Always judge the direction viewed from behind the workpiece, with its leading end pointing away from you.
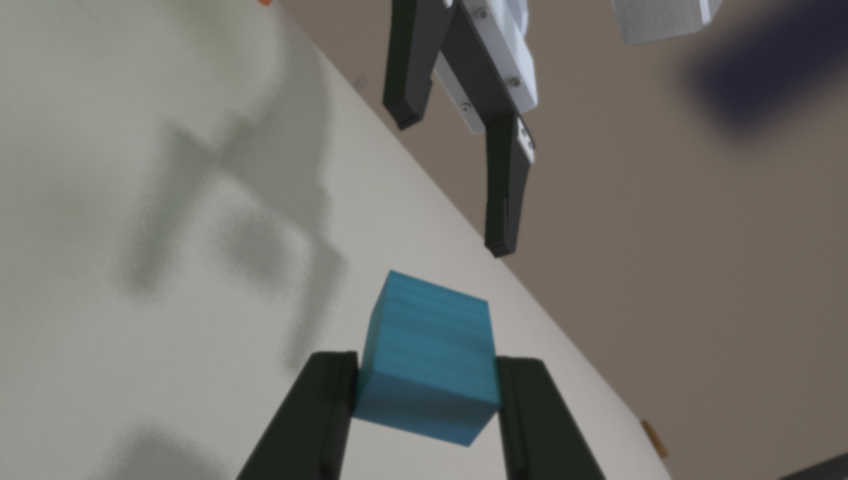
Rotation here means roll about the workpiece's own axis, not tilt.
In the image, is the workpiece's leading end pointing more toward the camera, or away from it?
away
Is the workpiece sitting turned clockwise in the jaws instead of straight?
yes
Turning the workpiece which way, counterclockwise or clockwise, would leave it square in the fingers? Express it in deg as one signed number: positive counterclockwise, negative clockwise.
+20.2
